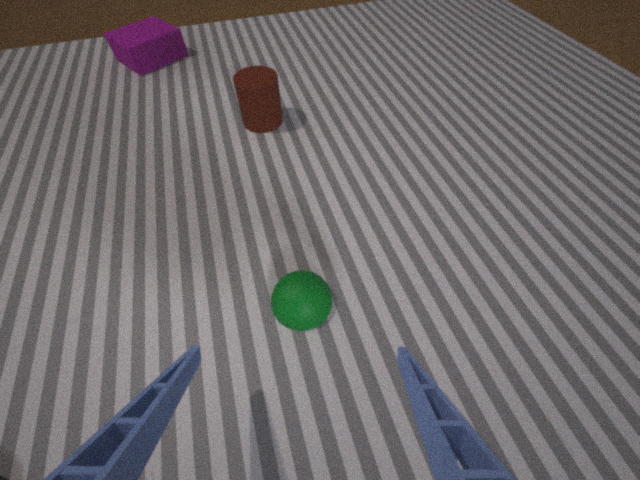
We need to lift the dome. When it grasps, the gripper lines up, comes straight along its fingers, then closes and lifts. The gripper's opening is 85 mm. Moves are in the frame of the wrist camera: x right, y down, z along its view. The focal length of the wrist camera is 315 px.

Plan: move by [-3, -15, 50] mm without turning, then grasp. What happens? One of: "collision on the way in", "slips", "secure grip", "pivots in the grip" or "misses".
secure grip

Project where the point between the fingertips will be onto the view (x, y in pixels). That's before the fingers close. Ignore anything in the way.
[298, 298]

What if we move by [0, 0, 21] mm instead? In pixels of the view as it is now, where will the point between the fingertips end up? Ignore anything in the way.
[301, 338]

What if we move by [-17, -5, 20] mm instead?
[267, 329]

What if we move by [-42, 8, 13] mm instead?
[212, 360]

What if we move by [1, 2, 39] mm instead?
[305, 332]

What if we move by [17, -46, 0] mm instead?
[338, 247]
